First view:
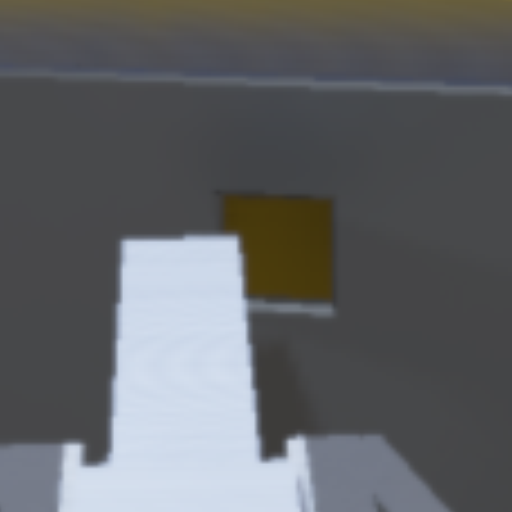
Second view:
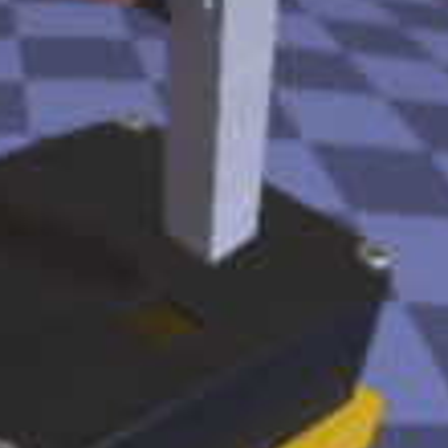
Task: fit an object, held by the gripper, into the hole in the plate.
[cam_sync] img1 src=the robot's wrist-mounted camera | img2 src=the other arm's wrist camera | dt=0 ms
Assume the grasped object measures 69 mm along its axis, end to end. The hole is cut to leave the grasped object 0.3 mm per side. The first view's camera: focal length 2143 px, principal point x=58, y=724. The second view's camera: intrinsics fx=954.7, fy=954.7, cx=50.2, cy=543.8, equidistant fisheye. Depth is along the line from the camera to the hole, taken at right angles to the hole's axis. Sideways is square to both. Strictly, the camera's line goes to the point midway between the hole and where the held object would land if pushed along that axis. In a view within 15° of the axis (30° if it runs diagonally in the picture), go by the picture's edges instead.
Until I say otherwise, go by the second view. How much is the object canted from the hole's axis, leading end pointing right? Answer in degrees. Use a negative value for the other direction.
+4
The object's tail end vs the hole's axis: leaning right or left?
left
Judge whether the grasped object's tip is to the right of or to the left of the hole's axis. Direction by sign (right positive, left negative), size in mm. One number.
+4.8
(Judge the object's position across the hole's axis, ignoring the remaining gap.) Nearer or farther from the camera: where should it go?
nearer
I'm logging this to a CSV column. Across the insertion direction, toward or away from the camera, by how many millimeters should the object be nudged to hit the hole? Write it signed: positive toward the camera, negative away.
1.6
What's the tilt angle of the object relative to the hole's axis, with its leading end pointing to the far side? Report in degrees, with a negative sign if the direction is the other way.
+15
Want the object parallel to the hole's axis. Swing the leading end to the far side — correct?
no
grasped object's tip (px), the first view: x=181, y=293
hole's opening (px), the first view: x=275, y=253
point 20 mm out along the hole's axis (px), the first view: x=221, y=362
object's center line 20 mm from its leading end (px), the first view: x=183, y=385
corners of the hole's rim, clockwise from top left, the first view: x=220, y=197, x=331, y=203, x=330, y=309, x=222, y=302
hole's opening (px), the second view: x=162, y=318
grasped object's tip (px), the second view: x=209, y=232
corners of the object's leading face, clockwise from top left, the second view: x=164, y=231, x=209, y=201, x=254, y=234, x=210, y=266
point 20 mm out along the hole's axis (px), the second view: x=177, y=197
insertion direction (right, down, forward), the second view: [-0.03, 0.63, 0.77]
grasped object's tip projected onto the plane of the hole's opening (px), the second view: x=196, y=316
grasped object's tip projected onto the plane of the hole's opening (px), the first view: x=223, y=219
